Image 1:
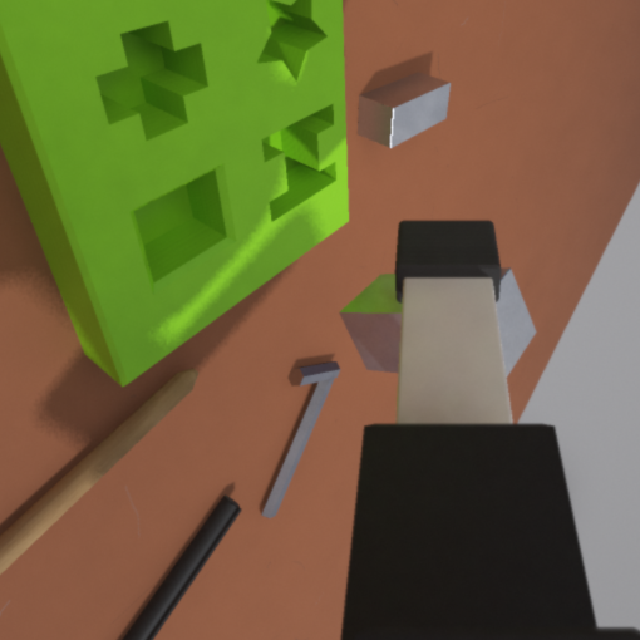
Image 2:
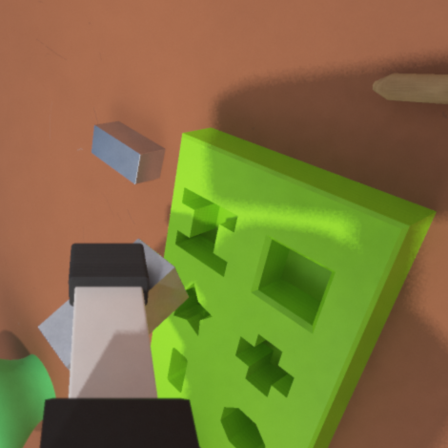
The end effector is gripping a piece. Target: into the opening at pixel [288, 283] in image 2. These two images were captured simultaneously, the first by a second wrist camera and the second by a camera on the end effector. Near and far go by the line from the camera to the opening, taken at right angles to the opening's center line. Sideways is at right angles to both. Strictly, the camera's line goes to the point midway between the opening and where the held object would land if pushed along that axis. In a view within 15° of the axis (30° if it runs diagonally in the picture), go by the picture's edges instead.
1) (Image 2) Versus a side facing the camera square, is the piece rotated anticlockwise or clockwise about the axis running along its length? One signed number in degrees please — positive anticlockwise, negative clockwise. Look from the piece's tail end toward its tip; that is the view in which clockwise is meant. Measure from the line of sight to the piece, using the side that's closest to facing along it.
35

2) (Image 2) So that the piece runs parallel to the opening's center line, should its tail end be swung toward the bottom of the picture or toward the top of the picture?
up

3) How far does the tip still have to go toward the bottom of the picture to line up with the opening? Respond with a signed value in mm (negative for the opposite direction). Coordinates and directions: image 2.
19.0

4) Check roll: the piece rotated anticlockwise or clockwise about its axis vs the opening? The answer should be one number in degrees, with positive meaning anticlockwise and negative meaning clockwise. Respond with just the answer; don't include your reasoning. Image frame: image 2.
-1

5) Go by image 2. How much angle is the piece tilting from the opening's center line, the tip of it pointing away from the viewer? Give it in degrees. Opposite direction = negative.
-26

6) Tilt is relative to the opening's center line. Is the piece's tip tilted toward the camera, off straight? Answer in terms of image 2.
Yes.

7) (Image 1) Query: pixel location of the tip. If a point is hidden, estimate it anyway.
x=373, y=320

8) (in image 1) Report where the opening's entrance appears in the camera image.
x=189, y=228

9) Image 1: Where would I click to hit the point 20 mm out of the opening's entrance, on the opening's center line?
x=247, y=263

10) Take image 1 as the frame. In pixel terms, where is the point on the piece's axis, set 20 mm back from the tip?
x=440, y=322

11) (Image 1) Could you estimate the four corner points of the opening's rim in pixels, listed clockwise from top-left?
x=138, y=213, x=219, y=171, x=231, y=239, x=157, y=286

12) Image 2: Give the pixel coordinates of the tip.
x=163, y=267

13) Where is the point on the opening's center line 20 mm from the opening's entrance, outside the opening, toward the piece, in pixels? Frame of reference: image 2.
x=248, y=304

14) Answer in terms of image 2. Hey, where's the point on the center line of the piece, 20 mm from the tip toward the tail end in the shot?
x=110, y=316

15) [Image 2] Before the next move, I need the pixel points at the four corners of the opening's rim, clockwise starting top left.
x=268, y=240, x=329, y=273, x=309, y=327, x=255, y=291

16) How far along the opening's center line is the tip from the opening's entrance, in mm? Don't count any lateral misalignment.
44.1 mm

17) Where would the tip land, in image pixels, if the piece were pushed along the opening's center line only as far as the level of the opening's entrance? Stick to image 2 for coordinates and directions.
x=263, y=227

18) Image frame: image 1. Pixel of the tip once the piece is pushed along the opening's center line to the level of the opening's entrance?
x=241, y=243

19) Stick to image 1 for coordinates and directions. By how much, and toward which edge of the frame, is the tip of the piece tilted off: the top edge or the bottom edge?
19° toward the bottom edge

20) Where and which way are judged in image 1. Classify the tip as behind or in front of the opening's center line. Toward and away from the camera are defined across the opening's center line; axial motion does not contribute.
behind
